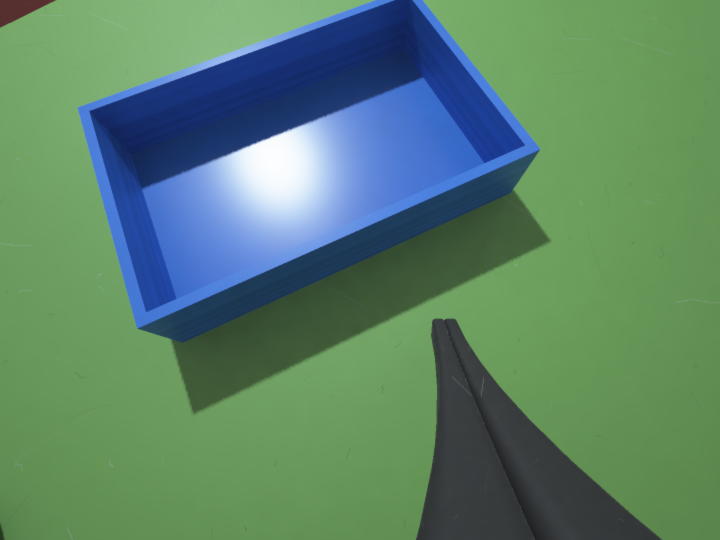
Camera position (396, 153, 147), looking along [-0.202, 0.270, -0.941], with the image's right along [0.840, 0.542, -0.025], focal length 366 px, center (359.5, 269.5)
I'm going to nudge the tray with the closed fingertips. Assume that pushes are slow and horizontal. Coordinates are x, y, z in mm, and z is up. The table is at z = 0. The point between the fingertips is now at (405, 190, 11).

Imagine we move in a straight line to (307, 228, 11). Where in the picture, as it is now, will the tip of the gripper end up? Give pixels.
(293, 141)

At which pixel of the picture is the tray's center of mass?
(307, 160)

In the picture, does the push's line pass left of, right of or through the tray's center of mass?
Through it

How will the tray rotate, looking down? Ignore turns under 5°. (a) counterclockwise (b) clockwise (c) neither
c

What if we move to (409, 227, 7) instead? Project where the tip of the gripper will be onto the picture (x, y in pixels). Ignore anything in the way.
(493, 256)

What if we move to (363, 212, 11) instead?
(379, 227)

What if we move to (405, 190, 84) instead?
(517, 250)

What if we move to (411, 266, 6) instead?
(537, 189)
